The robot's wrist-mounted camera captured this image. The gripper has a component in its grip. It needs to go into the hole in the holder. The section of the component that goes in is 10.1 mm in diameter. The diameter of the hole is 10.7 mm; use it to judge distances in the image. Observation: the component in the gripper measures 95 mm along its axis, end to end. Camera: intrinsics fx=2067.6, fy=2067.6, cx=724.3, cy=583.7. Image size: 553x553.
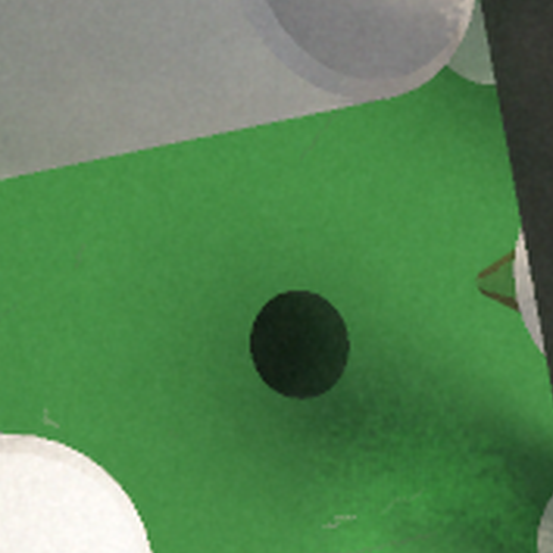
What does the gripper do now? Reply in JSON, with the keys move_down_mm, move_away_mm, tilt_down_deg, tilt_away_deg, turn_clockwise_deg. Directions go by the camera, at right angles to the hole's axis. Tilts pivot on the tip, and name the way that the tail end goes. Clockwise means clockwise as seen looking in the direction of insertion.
{"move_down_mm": 4.7, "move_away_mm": 9.3, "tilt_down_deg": 0, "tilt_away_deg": 0, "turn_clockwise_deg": 0}
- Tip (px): (487, 282)
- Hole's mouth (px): (300, 344)
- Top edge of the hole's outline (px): (296, 289)
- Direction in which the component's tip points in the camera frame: [-0.61, -0.08, 0.79]
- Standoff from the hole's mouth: 51.1 mm
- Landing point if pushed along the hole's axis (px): (208, 299)
